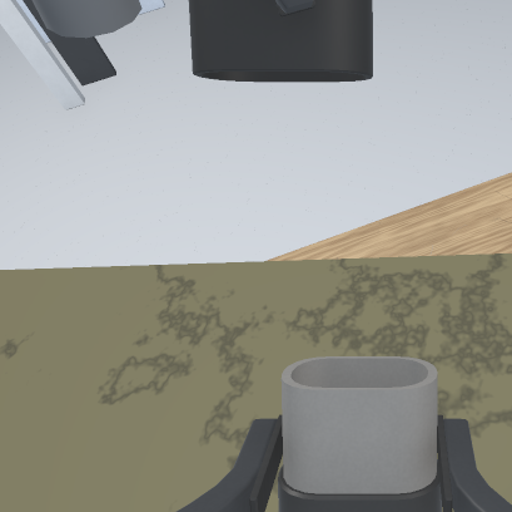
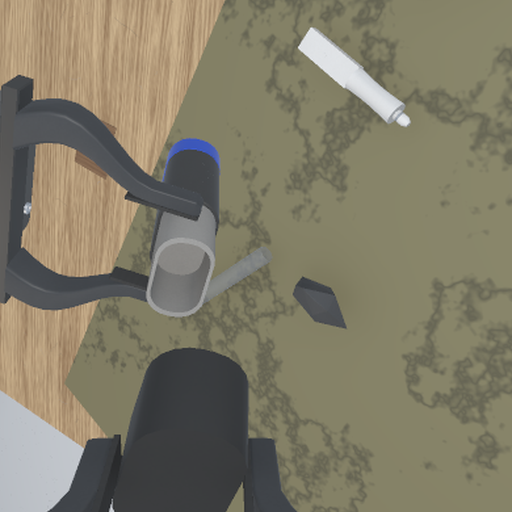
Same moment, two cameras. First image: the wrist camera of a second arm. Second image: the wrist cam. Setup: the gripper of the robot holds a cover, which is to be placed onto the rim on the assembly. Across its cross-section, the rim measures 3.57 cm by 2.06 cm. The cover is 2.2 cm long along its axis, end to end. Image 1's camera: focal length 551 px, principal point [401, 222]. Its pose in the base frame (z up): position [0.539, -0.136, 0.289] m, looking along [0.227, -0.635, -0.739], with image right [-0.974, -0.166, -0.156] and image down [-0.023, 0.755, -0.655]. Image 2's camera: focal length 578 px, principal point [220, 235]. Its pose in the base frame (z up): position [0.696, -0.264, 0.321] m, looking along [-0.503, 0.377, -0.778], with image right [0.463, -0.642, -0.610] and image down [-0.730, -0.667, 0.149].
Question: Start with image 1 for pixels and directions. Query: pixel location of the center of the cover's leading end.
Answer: [285, 76]
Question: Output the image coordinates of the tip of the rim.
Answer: [360, 371]
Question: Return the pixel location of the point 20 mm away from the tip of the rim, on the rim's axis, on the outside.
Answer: [359, 286]
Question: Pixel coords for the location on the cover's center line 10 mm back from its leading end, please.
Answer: [283, 30]
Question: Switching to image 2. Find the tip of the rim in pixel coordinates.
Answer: [179, 279]
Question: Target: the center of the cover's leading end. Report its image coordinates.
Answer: [187, 405]
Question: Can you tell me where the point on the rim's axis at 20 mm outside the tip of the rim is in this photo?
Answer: [176, 318]
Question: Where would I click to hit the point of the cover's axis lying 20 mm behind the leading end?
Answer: [177, 480]
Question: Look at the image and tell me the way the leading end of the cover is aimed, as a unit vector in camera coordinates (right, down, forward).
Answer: [0.06, -0.56, 0.83]
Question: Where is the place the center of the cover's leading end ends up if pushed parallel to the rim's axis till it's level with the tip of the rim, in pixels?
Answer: [197, 243]
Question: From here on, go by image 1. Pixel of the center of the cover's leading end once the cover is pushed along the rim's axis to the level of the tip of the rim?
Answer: [291, 367]
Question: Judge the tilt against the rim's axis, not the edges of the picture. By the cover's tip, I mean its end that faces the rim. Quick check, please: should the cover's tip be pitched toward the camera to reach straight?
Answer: Yes
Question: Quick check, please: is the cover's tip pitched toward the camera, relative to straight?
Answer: No
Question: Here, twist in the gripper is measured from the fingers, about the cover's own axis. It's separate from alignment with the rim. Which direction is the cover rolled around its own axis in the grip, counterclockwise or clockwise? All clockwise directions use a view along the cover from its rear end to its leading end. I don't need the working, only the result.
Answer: clockwise
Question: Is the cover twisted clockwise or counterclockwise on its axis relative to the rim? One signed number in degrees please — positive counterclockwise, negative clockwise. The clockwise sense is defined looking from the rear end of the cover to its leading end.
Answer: -2
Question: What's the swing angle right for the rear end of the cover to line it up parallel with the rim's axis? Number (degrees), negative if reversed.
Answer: 0
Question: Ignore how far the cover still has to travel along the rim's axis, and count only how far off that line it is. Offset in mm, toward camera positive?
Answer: -4.8 mm
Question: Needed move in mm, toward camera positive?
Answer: 4.8 mm
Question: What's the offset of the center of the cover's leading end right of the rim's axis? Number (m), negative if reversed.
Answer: -0.0159
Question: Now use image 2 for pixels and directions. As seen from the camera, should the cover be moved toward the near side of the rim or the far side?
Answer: far
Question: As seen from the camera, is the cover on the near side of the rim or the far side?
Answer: near
